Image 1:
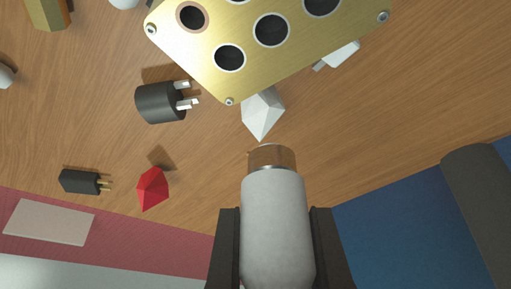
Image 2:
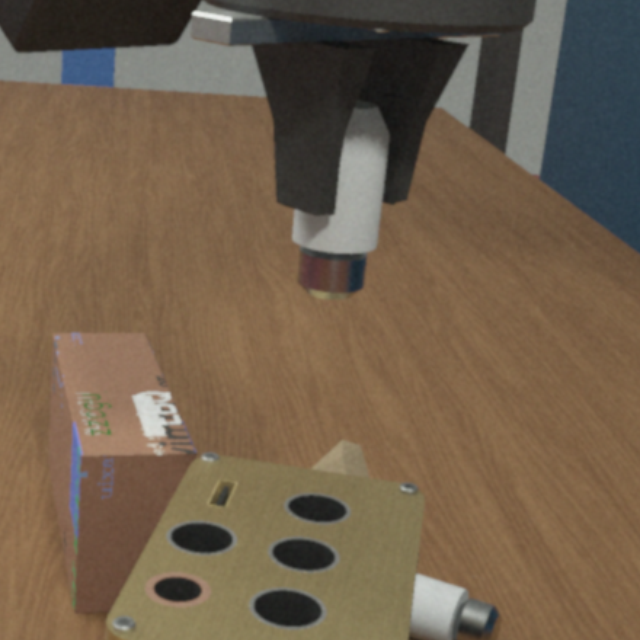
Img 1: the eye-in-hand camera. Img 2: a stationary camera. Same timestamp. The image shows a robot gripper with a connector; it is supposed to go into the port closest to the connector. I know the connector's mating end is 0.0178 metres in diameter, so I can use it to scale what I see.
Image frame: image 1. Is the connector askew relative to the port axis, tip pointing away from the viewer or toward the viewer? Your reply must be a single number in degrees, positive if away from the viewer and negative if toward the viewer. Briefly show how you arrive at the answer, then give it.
If it were straight, the connector would be seen about 55° from end-on
It's seen about 55° from end-on
Its tail end leans 55 - 55 = 0°
Answer: 0
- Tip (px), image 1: (271, 152)
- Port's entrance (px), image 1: (271, 31)
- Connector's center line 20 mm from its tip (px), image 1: (273, 201)
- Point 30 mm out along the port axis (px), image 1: (274, 64)
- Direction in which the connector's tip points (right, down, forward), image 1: [-0.01, -0.81, 0.59]
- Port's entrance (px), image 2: (303, 554)
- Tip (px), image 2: (329, 292)
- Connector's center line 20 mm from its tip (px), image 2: (336, 219)
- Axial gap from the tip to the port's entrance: 80.6 mm
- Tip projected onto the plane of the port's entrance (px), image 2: (301, 561)
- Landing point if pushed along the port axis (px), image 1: (265, 34)
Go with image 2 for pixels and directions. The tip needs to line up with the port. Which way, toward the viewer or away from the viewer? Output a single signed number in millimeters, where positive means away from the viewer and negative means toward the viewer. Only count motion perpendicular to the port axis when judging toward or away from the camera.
+4.0
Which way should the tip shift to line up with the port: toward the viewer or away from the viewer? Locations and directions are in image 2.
Away
